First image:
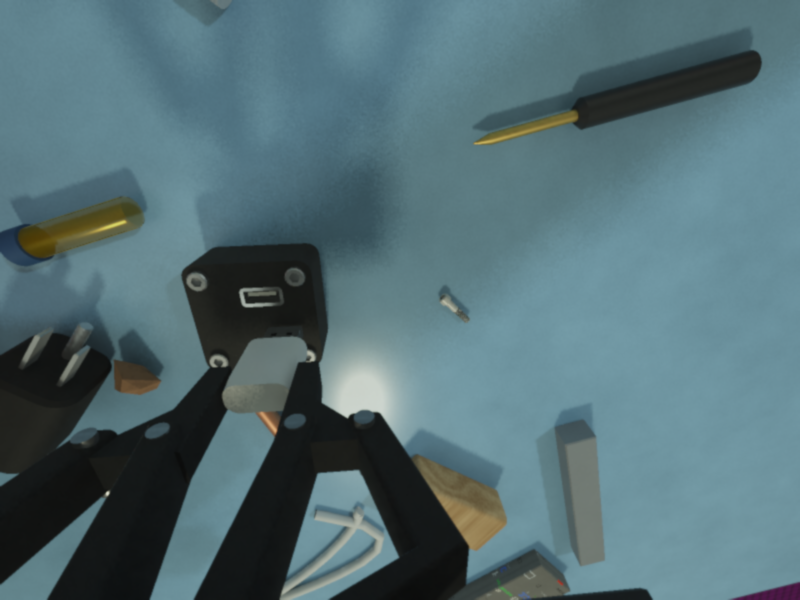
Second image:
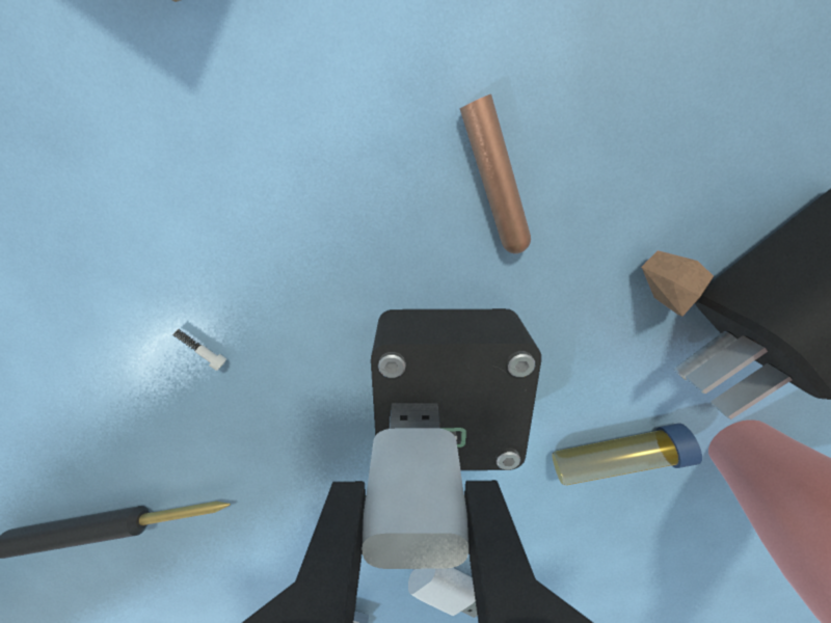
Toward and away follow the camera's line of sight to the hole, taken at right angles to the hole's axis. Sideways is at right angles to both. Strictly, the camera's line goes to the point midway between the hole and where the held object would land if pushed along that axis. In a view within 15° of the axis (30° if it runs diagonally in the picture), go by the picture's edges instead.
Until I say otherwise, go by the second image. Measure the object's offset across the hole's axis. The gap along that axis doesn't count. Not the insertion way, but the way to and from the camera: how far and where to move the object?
12.9 mm farther from the camera
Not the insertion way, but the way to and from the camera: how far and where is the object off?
12.9 mm too close to the camera
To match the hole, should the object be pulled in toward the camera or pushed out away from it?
Pushed out
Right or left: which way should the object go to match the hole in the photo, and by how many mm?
Right, 6.4 mm
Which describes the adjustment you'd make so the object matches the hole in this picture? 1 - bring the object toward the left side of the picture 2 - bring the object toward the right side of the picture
2
